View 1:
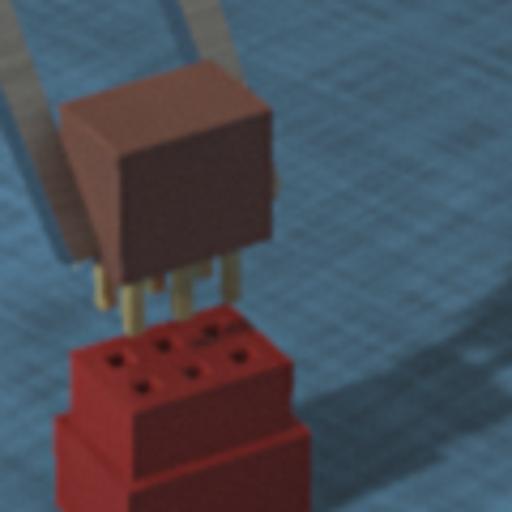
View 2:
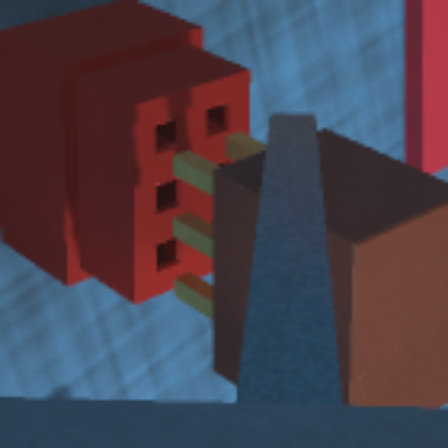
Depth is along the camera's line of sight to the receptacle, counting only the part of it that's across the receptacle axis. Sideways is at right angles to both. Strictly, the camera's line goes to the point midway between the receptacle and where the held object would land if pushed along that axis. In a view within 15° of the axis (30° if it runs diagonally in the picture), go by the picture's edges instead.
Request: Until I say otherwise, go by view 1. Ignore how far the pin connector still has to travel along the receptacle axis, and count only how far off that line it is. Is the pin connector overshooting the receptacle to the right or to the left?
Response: left
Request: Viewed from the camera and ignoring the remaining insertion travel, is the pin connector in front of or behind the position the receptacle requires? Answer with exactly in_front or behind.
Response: behind
